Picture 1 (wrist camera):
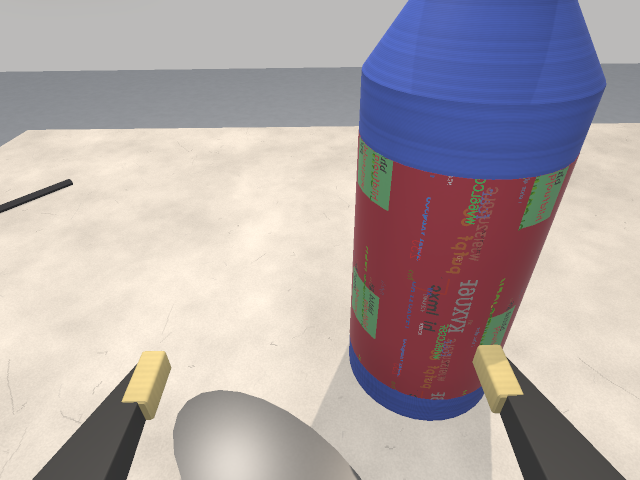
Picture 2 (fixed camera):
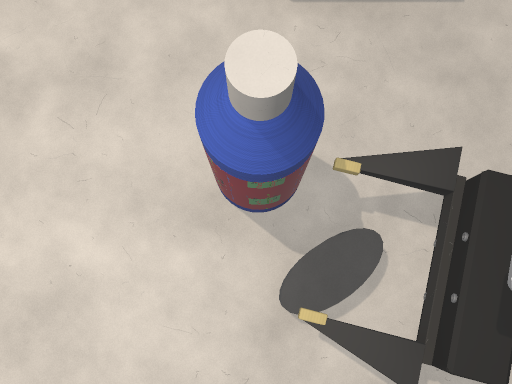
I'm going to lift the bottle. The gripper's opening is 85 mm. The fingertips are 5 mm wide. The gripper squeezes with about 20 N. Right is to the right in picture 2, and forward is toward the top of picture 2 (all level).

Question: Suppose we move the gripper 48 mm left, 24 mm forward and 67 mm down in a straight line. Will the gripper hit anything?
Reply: Yes.
